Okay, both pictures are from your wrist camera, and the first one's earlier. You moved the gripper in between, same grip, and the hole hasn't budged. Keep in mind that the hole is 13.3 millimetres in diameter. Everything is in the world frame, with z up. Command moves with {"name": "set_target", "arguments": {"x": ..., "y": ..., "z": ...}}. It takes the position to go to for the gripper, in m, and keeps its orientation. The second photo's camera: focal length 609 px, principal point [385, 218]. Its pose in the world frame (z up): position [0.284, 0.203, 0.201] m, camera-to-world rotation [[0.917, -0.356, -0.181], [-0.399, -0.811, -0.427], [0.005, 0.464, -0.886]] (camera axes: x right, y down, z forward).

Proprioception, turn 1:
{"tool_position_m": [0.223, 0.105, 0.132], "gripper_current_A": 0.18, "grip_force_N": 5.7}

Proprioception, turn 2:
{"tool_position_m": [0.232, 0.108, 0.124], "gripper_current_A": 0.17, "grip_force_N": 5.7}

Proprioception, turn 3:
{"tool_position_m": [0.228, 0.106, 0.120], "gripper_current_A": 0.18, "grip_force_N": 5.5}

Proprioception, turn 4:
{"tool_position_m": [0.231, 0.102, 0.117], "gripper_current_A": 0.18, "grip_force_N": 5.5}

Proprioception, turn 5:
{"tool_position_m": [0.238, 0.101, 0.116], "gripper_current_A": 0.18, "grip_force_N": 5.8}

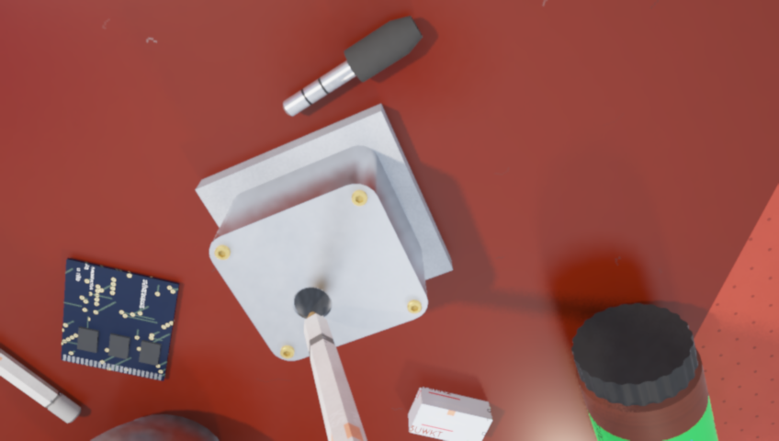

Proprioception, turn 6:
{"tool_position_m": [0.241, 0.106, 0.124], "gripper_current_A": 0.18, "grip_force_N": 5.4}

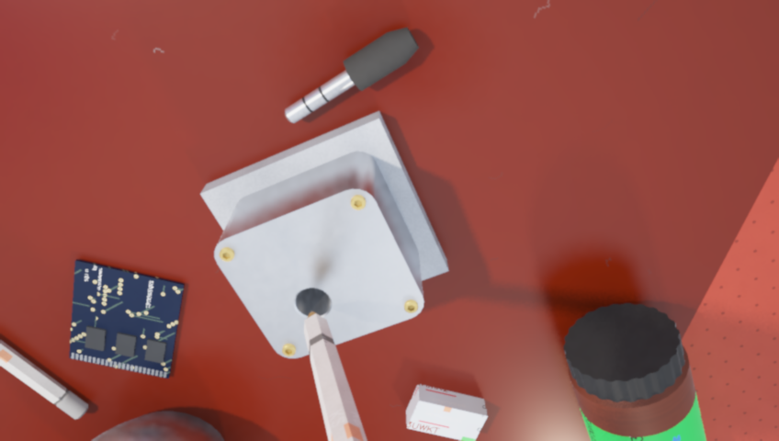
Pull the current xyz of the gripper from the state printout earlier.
[0.241, 0.106, 0.124]

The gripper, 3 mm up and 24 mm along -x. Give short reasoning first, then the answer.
Now at [0.241, 0.106, 0.124]
Move by [-0.024, 0.000, 0.003]
x: 0.241 - 0.024 = 0.217
y: 0.106 + 0.000 = 0.106
z: 0.124 + 0.003 = 0.127
Answer: {"name": "set_target", "arguments": {"x": 0.217, "y": 0.106, "z": 0.127}}
